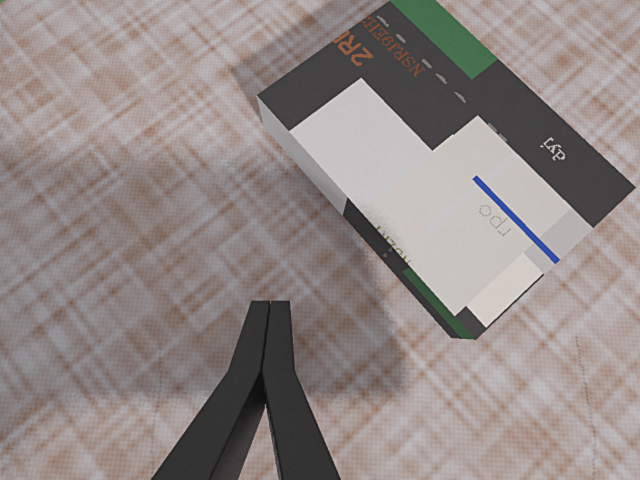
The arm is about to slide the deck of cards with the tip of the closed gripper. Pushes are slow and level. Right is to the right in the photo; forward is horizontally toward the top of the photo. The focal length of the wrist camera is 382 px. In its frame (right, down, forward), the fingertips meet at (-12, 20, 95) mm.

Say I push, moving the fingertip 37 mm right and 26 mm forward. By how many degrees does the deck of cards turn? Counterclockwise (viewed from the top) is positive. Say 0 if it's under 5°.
11

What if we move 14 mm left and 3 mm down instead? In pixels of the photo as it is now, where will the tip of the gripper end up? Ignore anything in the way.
(219, 319)

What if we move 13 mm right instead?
(322, 320)
